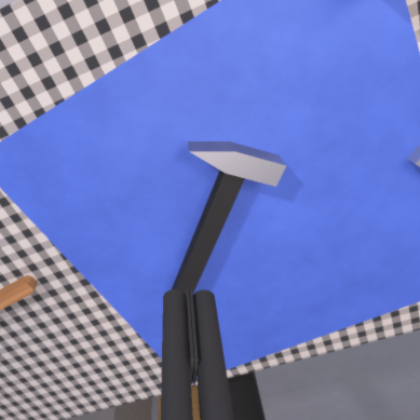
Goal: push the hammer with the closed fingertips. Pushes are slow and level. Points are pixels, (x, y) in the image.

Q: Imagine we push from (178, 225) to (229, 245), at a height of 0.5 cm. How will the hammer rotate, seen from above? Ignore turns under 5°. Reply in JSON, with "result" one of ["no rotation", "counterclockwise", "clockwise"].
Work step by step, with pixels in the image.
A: In the image, it goes mostly right.
The center of mass is at (236, 172).
The push's line passes below the center of mass.
Pushing right, below the center of mass, turns it counterclockwise.
Answer: {"result": "counterclockwise"}
